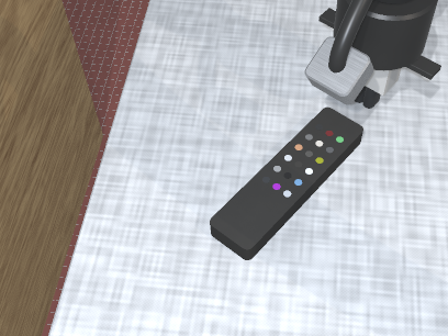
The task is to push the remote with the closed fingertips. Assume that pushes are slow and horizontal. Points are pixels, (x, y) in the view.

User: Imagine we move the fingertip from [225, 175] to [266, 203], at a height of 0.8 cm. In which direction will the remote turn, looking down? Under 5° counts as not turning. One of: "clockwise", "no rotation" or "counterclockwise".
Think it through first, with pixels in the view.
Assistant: In the view, it goes mostly right.
The center of mass is at [290, 178].
The push's line passes below the center of mass.
Pushing right, below the center of mass, turns it counterclockwise.
Answer: counterclockwise
